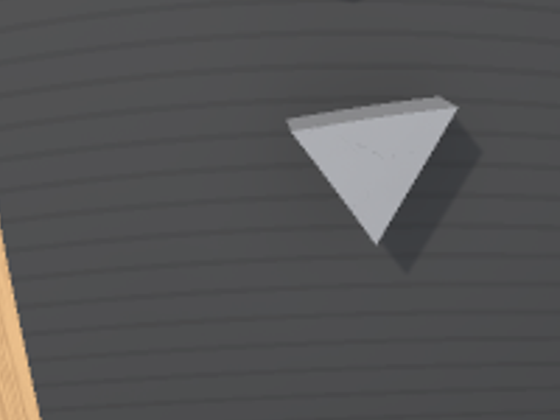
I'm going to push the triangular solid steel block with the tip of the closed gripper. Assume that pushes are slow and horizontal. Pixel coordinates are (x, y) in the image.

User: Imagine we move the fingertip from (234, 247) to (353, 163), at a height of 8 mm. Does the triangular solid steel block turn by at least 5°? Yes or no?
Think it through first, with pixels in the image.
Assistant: In the image, it goes mostly right.
The center of mass is at (369, 153).
The push's line passes through the center of mass.
Pushing right, through the center of mass, slides it with almost no turn.
Answer: No
